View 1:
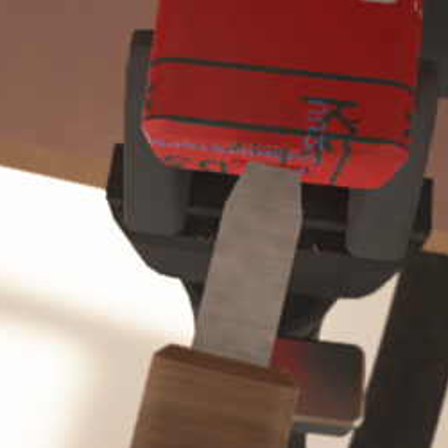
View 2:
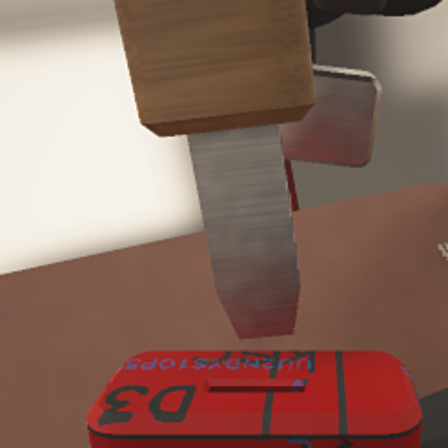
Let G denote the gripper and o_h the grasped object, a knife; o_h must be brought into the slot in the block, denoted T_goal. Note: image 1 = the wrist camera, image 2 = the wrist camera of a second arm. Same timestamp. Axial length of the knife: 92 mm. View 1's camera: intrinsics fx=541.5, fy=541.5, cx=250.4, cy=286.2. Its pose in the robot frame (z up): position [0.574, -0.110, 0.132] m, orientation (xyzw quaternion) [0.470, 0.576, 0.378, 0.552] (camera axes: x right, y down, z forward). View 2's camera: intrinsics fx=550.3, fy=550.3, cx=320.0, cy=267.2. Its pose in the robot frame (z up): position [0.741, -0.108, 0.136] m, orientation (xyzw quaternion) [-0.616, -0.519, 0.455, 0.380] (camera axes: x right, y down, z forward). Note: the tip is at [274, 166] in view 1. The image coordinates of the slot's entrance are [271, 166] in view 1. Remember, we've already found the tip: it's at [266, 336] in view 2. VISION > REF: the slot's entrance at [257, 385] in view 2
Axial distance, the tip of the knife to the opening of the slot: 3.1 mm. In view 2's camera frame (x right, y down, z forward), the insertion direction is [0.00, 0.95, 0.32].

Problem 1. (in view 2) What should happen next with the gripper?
Tilt the knife's back end 6.6° right, pivoting on its tip. Shift the knife 1.7 mm left and 9.6 mm closer to the camera. Then slide it straight in.

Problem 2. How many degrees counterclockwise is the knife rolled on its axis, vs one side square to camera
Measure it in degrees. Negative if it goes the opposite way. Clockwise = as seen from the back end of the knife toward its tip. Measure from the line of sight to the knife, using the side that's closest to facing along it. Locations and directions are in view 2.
-11.0
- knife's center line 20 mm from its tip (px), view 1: [246, 284]
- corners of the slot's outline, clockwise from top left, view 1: [233, 160], [309, 169], [307, 173], [234, 164]
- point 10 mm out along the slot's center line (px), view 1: [265, 220]
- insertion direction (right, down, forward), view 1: [0.12, -0.99, 0.09]
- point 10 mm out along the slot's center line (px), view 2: [254, 321]
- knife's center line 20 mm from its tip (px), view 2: [246, 212]
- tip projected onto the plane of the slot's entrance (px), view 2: [267, 353]
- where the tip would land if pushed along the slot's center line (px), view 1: [276, 148]

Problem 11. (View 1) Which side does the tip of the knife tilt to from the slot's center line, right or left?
right

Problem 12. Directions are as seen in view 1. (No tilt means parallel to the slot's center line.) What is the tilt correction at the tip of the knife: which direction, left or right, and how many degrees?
Left, 6.6°

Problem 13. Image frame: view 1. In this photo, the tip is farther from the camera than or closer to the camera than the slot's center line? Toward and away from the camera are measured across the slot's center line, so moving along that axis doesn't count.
closer

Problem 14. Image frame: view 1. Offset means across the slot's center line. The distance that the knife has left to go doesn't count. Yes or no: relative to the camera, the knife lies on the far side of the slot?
No
